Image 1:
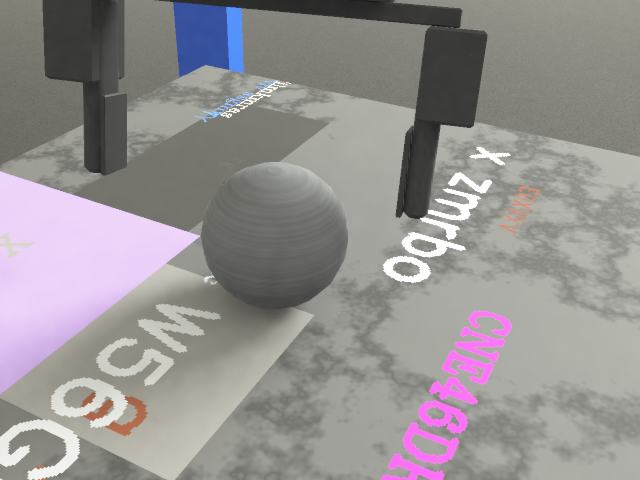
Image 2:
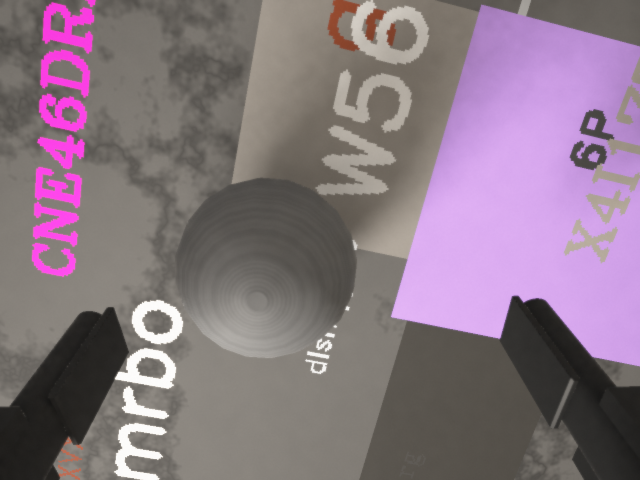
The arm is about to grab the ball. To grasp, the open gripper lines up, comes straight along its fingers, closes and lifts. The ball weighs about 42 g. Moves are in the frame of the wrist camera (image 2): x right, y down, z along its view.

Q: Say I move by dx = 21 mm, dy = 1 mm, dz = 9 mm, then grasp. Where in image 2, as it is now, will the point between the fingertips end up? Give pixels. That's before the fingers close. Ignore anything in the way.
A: [384, 320]

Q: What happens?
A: A finger hits the ball on the way in.
